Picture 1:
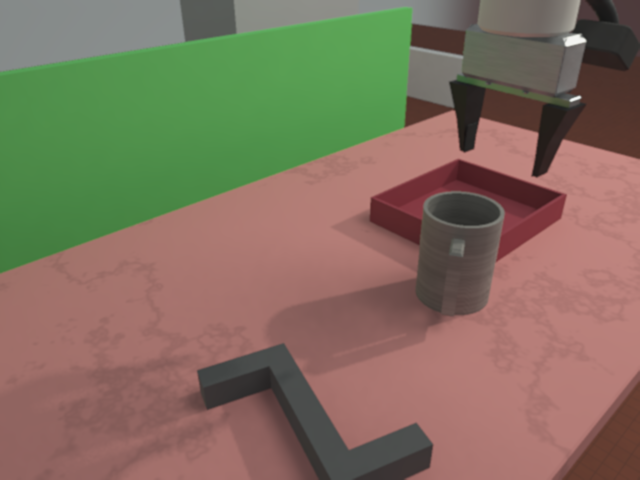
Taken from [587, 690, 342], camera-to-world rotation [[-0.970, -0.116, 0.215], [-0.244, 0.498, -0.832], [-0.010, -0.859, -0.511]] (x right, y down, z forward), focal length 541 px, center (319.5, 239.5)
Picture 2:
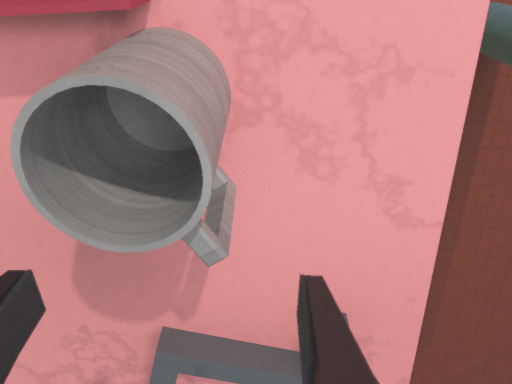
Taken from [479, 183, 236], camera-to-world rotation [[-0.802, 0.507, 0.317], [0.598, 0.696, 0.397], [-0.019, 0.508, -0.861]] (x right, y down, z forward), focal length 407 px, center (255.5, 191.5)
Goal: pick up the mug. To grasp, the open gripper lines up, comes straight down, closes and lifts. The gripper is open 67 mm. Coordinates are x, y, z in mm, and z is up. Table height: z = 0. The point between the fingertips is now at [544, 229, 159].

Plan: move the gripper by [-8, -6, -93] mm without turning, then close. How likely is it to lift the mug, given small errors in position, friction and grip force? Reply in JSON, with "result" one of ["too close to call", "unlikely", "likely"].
{"result": "likely"}

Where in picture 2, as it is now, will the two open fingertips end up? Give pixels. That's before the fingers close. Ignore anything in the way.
[140, 123] and [291, 124]
